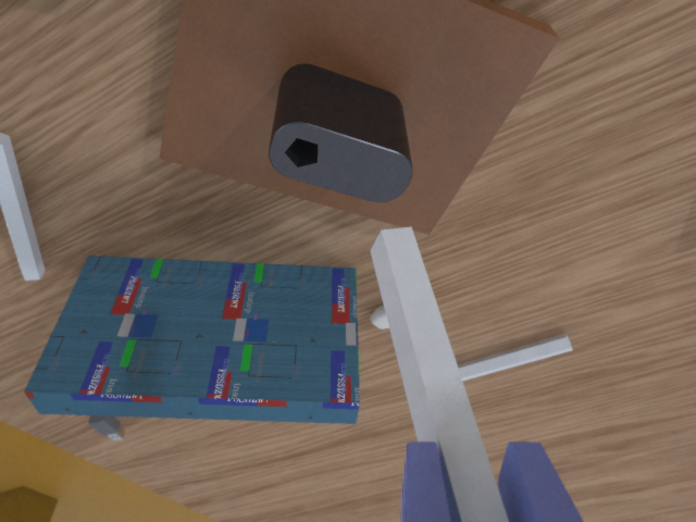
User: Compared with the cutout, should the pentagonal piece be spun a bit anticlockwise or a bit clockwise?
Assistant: clockwise

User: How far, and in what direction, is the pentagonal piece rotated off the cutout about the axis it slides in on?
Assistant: 20 degrees counterclockwise

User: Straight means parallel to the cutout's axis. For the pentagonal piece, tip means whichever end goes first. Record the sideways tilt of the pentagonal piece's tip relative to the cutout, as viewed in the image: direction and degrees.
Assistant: Left, 8°

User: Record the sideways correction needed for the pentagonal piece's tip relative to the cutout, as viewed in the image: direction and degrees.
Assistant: Right, 8°

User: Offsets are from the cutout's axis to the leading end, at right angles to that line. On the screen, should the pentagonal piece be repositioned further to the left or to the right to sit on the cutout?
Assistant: It should be repositioned further to the left.

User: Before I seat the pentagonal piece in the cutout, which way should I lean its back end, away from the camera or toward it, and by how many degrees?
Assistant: Toward the camera, by 4 degrees.

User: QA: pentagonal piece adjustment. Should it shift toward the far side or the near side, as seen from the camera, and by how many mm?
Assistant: Far side, 15.5 mm

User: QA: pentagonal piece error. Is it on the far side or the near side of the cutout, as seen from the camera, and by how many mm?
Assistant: Near side, 15.5 mm

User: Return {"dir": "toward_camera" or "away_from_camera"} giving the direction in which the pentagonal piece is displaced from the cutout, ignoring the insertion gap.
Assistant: {"dir": "toward_camera"}
